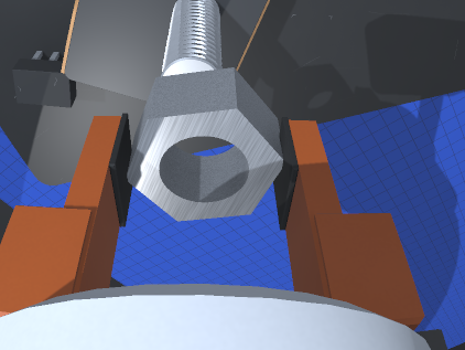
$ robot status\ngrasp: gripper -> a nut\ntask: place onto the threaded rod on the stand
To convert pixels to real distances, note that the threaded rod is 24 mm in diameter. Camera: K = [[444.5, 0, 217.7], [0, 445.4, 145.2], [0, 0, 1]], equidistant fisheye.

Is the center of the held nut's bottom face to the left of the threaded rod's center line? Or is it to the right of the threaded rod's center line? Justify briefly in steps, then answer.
Leading end at [204, 125], threaded rod at [190, 85]
Gap along the axis ≈ 31.1 mm
Pushed straight on, it lands at [206, 74]
Its miss has a component of 14.6 px to the right
Scale that way ≈ 2.74 px/mm
Offset = 14.6 / 2.74 = 5.3 mm
Answer: right
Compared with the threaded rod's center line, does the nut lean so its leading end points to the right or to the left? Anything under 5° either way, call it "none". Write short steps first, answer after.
Leading end at [204, 125]
20 mm back along its center line: [203, 170]
If it were straight, that would be at [203, 170]
The difference has a component of 0.0 px to the left
At about 3.7 px/mm, that's 0.0 / 3.7 = 0.0 mm
Its back end leans asin(0.0 / 20) = 0° that way
Answer: none
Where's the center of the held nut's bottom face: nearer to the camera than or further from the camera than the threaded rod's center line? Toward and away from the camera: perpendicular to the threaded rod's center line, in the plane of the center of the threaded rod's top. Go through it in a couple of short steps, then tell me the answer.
Leading end at [204, 125], threaded rod at [190, 85]
Gap along the axis ≈ 31.1 mm
Pushed straight on, it lands at [206, 74]
Its miss has a component of 12.0 px nearer to the camera
Scale that way ≈ 2.34 px/mm
Offset = 12.0 / 2.34 = 5.1 mm
Answer: nearer
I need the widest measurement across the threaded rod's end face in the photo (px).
59
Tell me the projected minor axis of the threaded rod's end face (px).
50
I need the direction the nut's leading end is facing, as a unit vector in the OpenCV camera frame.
[-0.01, -0.64, 0.77]
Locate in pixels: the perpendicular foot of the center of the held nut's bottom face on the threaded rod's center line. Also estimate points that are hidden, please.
[187, 138]
